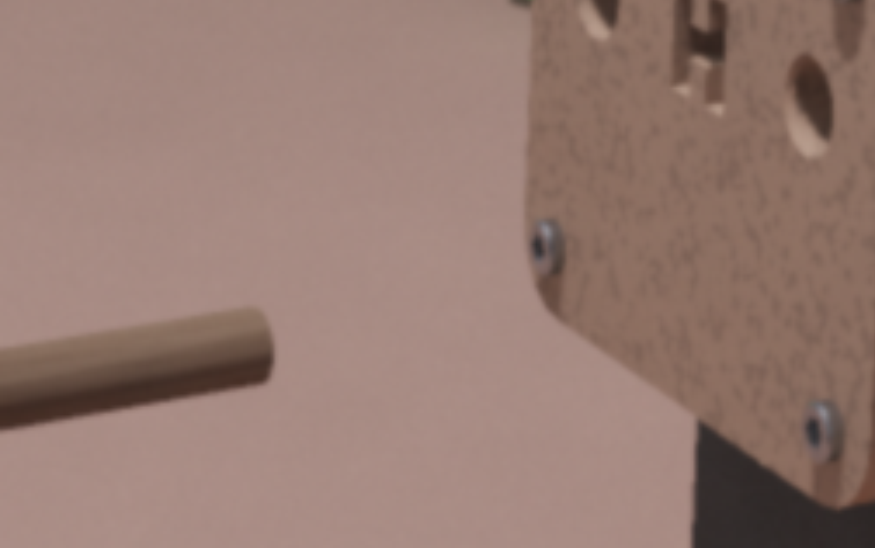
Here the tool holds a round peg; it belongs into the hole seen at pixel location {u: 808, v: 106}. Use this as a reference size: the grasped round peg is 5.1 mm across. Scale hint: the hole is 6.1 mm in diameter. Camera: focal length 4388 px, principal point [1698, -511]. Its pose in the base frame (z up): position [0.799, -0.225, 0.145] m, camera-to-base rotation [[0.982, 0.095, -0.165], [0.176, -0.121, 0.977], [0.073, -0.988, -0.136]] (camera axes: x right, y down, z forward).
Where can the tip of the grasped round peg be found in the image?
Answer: [257, 345]

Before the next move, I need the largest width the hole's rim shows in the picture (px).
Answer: 90

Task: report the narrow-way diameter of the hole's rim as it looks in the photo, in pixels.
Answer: 42

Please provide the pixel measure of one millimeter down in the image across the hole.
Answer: 14.8

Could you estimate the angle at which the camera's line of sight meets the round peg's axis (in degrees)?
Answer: 67.4

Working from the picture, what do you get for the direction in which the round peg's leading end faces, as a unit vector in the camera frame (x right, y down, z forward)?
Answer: [0.75, -0.04, 0.66]

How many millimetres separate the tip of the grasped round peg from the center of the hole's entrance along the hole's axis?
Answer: 34 mm

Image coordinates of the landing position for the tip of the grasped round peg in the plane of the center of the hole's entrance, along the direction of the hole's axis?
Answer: [740, 271]

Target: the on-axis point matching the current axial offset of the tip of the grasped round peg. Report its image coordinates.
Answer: [316, 170]

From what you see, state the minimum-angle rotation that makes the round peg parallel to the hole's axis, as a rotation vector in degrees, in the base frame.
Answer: [0, 0, -3]

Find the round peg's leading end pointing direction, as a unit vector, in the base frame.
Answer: [0.62, 0.79, 0.00]

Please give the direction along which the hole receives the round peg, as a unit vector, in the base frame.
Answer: [0.66, 0.75, 0.00]

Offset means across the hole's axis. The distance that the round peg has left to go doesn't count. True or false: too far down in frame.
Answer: True

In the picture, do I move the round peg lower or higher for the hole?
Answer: Move it higher in the picture.

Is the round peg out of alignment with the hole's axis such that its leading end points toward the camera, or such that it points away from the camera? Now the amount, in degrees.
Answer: 2.6 degrees away

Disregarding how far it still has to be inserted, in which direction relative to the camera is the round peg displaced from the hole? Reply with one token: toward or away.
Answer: away

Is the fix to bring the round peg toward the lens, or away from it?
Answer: Toward the lens, 13 mm.

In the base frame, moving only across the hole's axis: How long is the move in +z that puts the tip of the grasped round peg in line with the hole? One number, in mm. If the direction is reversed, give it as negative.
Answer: +14
